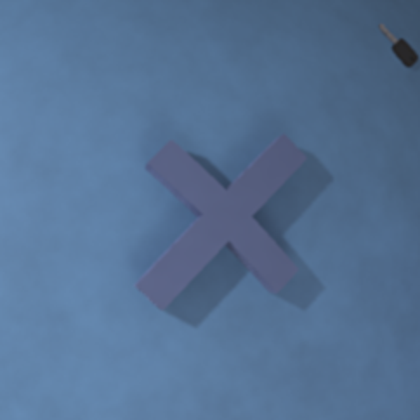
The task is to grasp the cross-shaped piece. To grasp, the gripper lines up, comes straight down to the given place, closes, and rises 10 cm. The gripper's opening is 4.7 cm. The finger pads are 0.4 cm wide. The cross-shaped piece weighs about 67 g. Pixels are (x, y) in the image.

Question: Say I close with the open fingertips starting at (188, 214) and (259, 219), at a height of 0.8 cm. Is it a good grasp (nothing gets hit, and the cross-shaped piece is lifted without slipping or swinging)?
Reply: Yes.
